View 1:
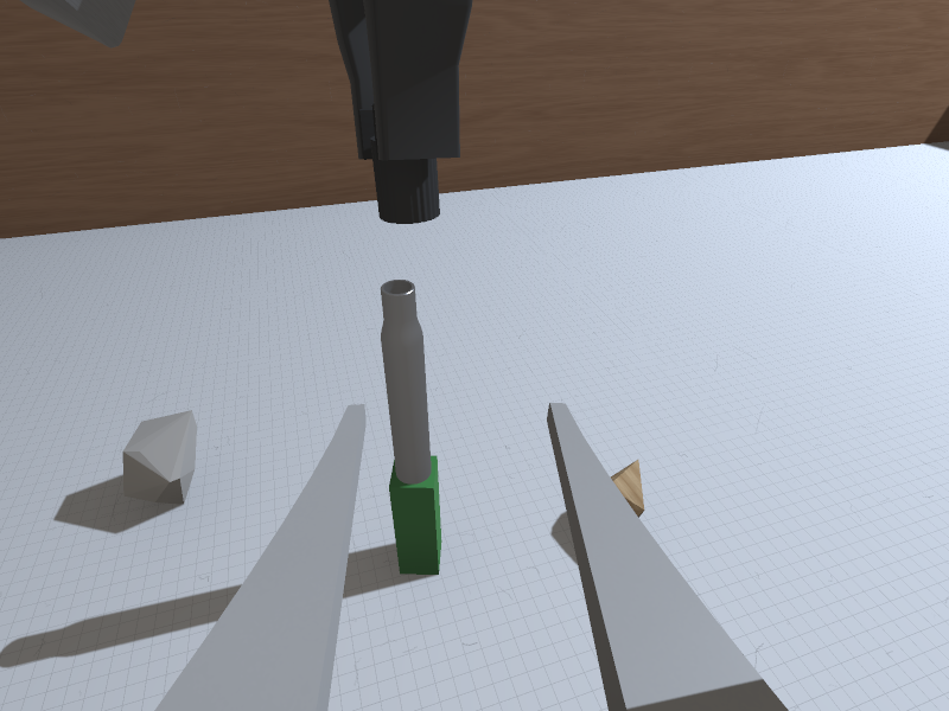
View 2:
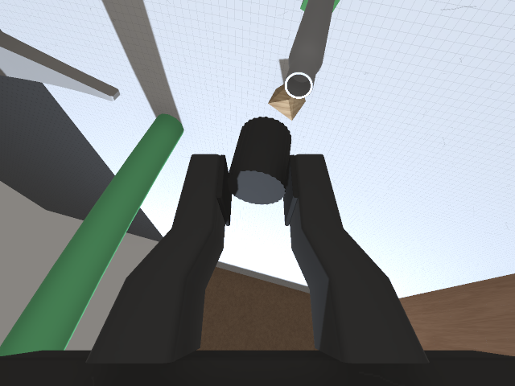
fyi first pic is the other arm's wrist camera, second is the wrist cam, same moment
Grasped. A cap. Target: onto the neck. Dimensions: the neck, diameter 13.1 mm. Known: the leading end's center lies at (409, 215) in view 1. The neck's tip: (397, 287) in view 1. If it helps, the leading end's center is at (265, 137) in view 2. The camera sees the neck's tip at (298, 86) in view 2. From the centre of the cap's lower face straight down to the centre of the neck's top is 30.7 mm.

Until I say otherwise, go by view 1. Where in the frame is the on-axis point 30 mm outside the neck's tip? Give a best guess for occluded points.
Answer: (391, 210)
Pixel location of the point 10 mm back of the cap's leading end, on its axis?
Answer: (407, 185)
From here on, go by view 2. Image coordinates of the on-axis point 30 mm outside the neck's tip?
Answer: (286, 131)
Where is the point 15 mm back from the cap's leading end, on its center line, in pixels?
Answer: (260, 166)
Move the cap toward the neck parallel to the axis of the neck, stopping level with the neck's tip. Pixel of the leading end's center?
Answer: (280, 92)
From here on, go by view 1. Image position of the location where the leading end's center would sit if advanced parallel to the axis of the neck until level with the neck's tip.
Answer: (415, 294)
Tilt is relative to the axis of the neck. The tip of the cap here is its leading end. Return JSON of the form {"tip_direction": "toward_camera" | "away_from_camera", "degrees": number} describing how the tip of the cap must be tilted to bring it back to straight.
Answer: {"tip_direction": "away_from_camera", "degrees": 5}
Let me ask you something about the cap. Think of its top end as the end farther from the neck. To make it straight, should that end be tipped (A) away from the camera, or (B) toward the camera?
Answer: B
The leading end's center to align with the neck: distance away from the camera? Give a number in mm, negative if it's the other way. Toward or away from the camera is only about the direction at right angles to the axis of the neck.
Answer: 6
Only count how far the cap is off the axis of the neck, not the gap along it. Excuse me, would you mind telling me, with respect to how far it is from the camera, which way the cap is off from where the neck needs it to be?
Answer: Too near the camera
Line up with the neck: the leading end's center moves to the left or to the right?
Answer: Left
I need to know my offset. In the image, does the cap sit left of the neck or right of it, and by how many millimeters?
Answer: Right of it, 6 mm
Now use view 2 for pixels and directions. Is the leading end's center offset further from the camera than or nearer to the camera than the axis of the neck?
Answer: Further
